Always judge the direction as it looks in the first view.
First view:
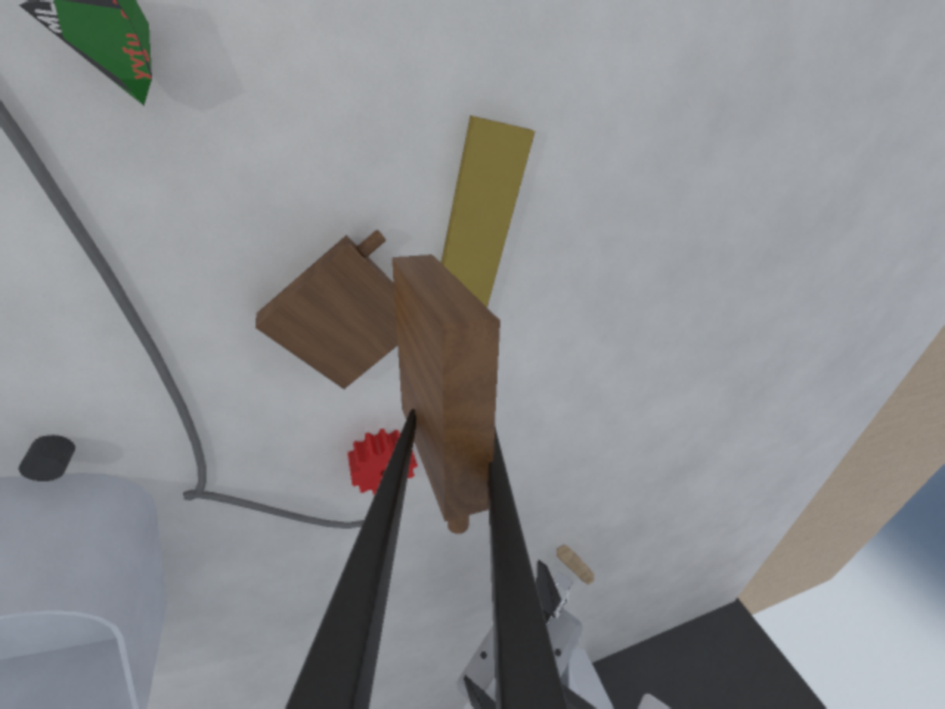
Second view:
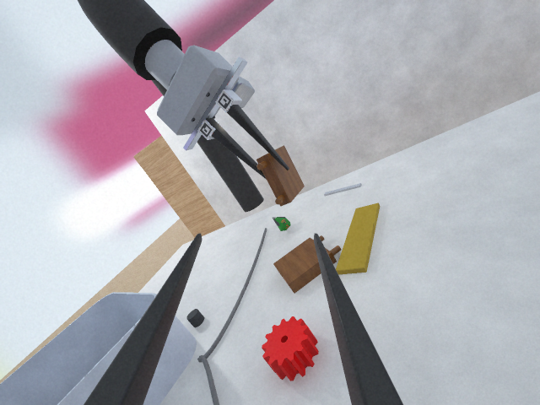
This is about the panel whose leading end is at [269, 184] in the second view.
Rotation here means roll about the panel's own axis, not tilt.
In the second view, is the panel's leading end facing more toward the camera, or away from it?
Toward

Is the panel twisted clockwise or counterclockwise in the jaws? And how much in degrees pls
20 degrees counterclockwise
